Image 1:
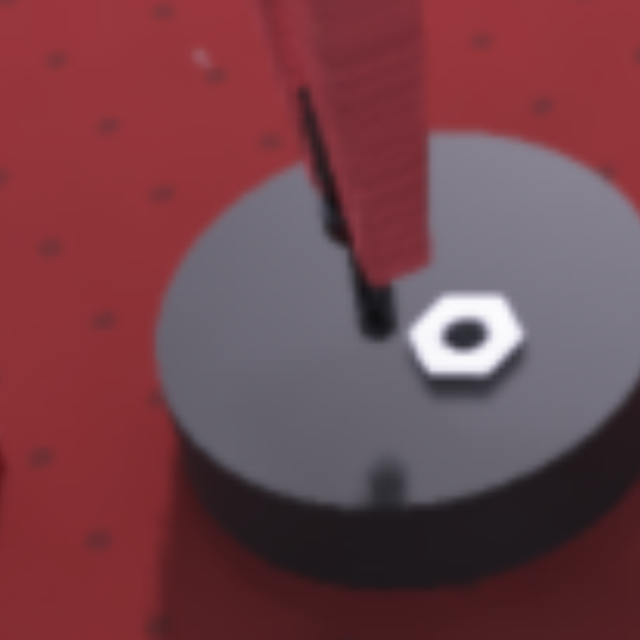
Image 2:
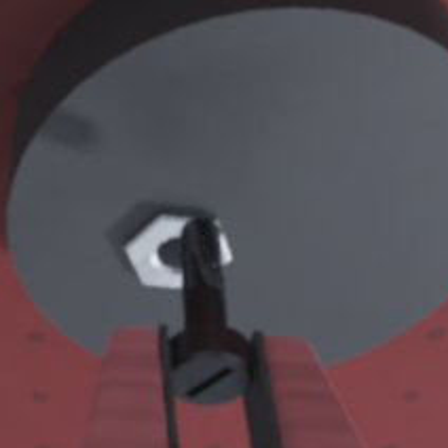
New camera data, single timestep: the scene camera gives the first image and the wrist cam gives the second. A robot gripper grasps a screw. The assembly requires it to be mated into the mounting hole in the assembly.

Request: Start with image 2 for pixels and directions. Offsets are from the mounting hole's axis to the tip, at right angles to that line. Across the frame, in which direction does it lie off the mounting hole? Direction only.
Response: right

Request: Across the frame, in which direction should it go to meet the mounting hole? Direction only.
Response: left

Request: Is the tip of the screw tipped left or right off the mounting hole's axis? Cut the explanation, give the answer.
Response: Right

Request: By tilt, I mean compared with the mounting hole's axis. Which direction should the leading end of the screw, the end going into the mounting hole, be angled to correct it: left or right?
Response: left

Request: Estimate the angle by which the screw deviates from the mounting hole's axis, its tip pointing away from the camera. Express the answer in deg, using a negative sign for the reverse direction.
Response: -1

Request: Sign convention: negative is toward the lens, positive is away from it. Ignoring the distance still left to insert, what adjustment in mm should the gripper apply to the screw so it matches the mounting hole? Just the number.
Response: 10.0

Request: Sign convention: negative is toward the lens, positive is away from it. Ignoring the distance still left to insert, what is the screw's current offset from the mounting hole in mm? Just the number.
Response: -10.0
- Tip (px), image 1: [378, 327]
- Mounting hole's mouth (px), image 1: [465, 333]
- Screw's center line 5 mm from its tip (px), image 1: [374, 300]
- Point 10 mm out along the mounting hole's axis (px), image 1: [455, 278]
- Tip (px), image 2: [200, 231]
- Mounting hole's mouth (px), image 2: [177, 255]
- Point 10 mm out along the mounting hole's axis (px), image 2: [183, 310]
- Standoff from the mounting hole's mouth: 6.7 mm
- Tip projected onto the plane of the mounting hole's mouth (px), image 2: [195, 195]
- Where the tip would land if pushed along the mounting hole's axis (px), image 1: [386, 364]
